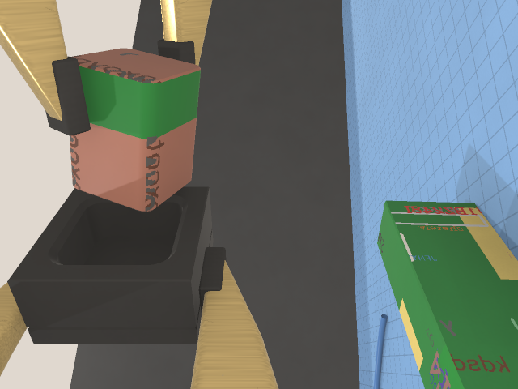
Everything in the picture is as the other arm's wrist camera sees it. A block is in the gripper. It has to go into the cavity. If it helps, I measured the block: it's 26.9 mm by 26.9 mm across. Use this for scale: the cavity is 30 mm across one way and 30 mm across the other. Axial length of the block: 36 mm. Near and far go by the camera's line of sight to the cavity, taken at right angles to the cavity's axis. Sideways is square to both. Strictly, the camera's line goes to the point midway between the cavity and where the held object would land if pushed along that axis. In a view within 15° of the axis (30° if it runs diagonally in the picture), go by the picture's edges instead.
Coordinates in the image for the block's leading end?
(135,182)

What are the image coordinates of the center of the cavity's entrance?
(123,225)

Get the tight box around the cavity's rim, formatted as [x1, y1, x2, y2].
[48, 197, 184, 260]

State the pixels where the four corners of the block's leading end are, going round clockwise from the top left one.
(70,186), (125,157), (193,179), (147,214)

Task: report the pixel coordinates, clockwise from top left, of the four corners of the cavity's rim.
(89,197), (184,197), (166,260), (48,260)

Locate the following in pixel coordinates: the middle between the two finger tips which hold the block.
(131,113)

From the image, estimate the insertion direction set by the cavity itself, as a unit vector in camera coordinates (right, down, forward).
[0.00, 0.85, 0.53]

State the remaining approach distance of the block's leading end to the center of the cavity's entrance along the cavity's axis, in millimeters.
5.5 mm

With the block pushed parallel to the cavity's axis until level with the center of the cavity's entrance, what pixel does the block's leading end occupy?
(138,198)

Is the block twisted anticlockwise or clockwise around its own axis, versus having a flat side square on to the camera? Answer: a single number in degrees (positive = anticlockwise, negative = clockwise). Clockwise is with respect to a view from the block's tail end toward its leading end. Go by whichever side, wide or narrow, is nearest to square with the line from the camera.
-34

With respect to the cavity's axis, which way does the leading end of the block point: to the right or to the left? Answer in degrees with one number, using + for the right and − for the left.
-9

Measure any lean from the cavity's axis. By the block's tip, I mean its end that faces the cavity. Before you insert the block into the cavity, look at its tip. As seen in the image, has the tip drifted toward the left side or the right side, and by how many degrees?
The left side, 9 degrees

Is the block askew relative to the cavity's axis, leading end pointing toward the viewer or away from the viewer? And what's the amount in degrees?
0°

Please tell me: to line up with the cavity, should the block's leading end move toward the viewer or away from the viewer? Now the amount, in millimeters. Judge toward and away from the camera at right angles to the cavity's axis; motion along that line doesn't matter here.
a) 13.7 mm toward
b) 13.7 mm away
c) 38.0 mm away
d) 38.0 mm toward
a

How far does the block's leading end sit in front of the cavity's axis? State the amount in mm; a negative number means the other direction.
-13.7

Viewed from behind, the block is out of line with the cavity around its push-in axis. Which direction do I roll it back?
Counterclockwise

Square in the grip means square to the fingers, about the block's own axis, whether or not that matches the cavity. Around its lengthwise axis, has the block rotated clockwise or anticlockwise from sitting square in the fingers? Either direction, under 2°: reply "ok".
anticlockwise
